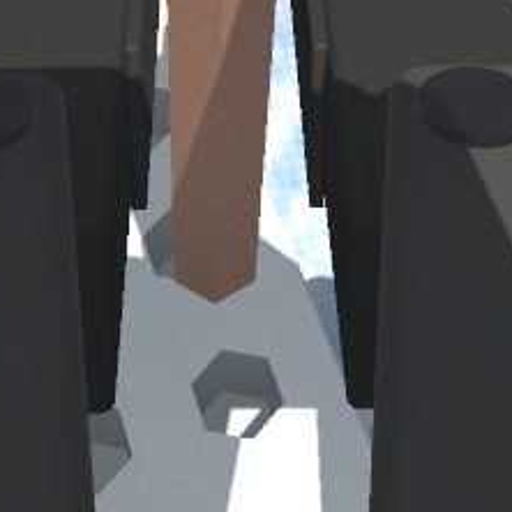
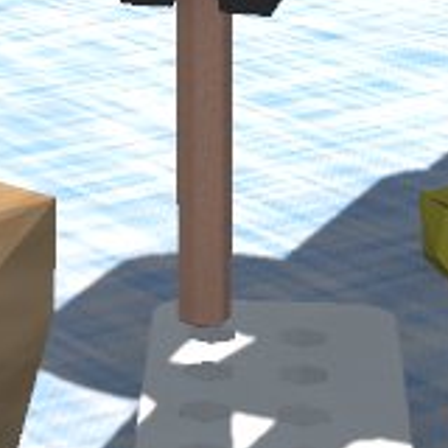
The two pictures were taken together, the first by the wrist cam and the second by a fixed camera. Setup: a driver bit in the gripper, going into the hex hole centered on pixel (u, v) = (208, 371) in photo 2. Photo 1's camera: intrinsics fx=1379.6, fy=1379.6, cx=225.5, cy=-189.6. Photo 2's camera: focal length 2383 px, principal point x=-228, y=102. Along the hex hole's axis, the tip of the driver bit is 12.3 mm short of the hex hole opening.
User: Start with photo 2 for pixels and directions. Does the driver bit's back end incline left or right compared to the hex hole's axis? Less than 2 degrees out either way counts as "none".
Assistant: none

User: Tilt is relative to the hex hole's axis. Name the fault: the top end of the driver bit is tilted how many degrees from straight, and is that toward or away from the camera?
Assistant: 3 degrees away from the camera

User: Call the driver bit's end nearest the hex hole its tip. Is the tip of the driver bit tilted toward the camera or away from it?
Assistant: toward

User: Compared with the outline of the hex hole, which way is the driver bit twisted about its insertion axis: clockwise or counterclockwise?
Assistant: It's twisted clockwise.

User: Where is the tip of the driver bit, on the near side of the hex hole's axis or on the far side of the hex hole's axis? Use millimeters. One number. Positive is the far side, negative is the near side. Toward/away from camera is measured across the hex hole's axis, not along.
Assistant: -8.0

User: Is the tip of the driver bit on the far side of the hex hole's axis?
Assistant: No

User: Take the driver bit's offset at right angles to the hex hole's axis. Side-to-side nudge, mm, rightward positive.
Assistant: 0.7 mm
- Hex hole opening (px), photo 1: x=237, y=393
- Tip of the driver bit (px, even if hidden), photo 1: x=214, y=261
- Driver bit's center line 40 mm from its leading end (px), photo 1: x=219, y=33
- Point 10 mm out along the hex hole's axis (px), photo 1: x=237, y=351
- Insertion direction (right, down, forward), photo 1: [0.01, 0.70, 0.71]
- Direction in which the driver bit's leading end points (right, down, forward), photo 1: [-0.02, 0.67, 0.74]
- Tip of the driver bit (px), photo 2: x=204, y=320
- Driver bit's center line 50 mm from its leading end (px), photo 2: x=204, y=21
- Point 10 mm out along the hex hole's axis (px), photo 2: x=209, y=315
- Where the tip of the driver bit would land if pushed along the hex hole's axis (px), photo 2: x=203, y=389
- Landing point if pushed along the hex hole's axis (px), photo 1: x=216, y=317

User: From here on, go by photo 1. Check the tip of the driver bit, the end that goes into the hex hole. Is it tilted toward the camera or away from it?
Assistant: Away from it
